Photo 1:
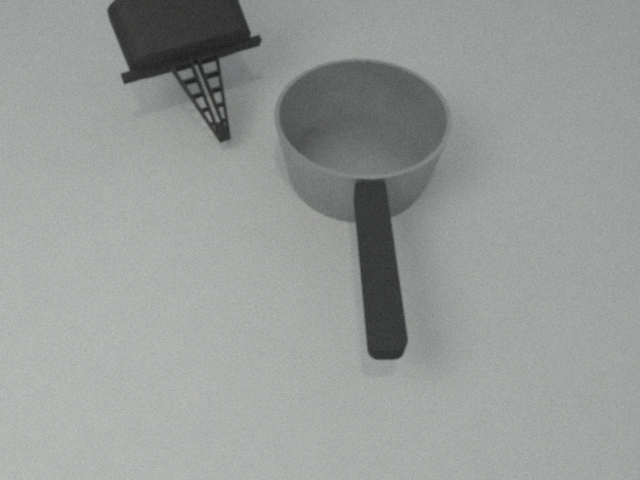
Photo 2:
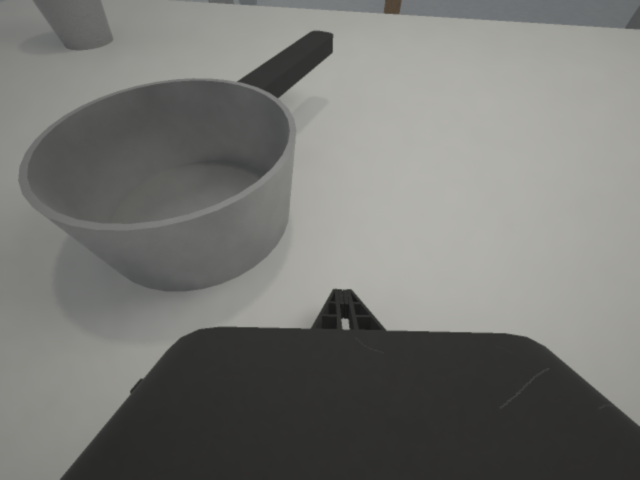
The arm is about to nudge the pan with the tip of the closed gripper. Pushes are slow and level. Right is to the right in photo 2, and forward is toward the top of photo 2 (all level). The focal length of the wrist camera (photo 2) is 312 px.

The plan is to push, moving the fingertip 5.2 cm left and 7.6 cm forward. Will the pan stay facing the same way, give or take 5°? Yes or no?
No

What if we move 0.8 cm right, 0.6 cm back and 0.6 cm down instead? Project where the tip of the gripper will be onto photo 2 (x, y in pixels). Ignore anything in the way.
(358, 311)

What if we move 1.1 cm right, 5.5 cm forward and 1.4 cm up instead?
(357, 201)

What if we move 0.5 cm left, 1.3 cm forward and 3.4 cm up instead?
(335, 232)

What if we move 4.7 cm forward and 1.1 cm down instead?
(337, 239)
